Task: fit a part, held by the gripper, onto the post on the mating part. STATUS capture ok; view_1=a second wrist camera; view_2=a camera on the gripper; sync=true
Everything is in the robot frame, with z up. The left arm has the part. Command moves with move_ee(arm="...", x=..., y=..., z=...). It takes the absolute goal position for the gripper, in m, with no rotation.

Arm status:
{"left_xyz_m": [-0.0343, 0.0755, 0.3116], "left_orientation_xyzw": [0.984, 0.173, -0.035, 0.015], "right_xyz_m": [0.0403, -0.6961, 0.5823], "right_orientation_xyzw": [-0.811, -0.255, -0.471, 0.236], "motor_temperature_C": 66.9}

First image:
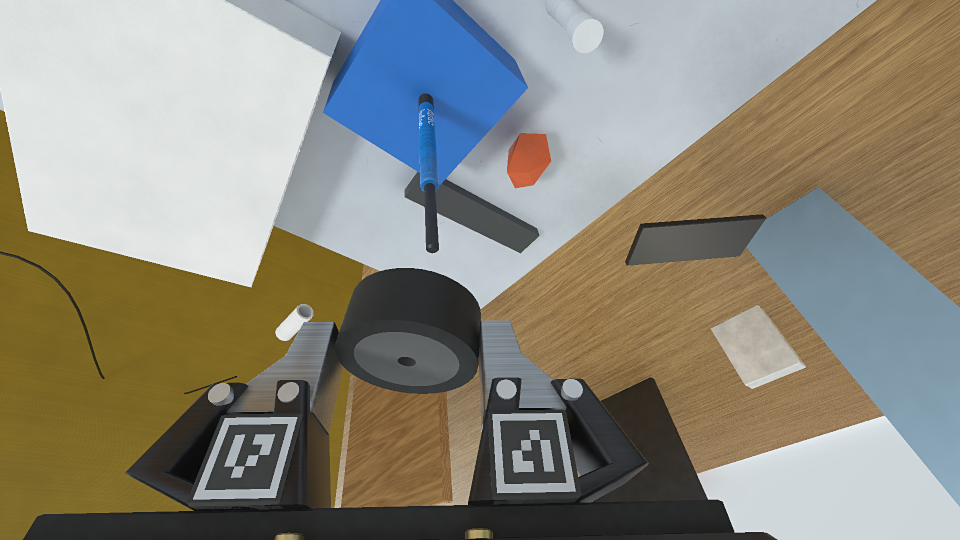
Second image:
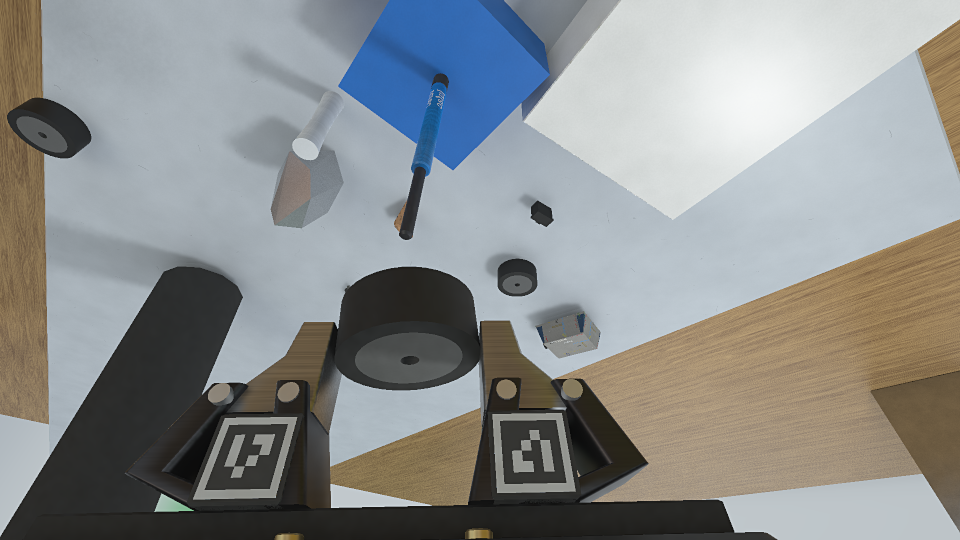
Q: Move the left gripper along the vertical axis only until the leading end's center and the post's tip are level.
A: move_ee(arm="left", x=-0.0343, y=0.0755, z=0.2848)
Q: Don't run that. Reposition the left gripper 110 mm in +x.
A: move_ee(arm="left", x=0.0757, y=0.0755, z=0.3116)
